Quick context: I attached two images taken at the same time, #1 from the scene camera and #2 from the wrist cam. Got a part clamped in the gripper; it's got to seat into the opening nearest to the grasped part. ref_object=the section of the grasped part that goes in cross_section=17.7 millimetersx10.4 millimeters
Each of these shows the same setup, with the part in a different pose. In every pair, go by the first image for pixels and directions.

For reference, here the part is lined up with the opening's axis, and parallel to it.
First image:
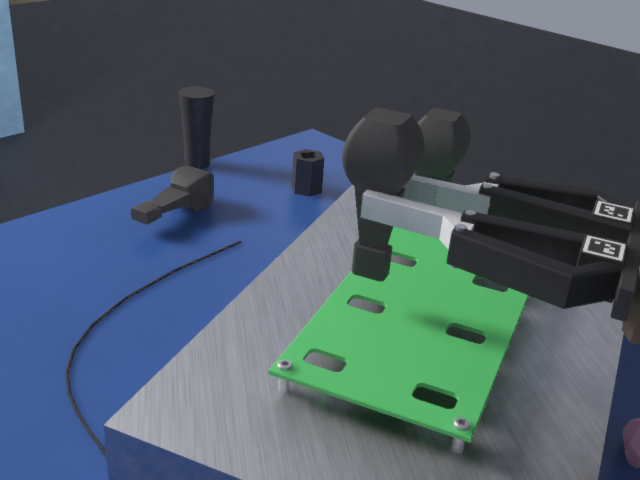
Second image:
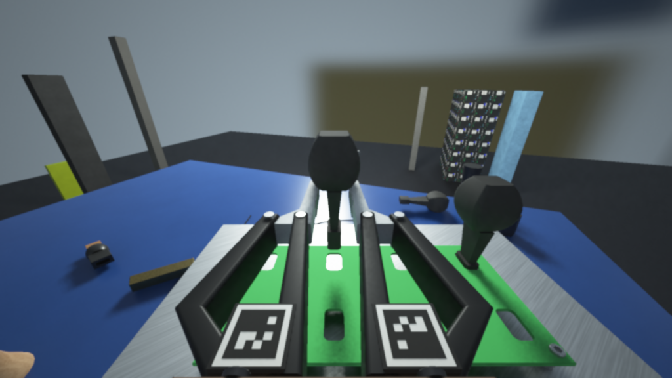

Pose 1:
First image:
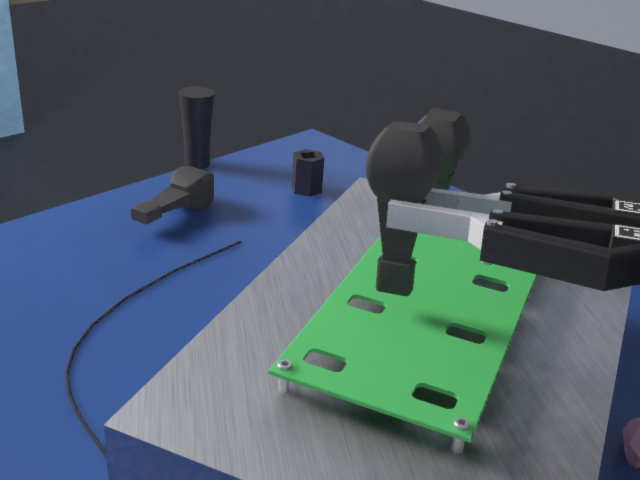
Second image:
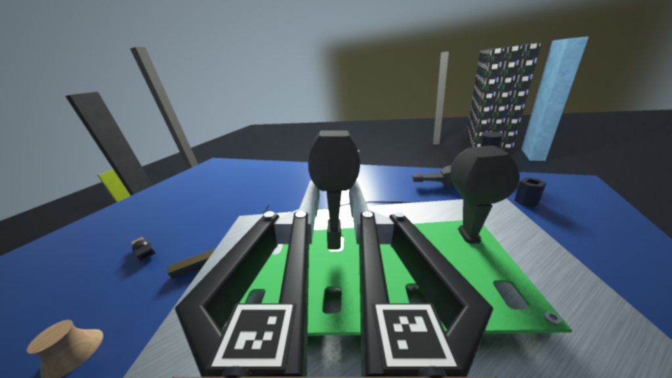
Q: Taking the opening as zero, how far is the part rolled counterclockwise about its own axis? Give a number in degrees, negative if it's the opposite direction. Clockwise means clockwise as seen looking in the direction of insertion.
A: 4
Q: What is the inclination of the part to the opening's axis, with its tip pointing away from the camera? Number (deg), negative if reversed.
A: -8
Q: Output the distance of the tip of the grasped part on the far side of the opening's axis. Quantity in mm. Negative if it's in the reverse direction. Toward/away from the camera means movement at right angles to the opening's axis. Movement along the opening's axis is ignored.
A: -3.2
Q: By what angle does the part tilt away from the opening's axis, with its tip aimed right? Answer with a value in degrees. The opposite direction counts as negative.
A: 2
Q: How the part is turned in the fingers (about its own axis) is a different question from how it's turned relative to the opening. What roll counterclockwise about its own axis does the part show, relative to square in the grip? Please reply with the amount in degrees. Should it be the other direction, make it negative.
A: 0
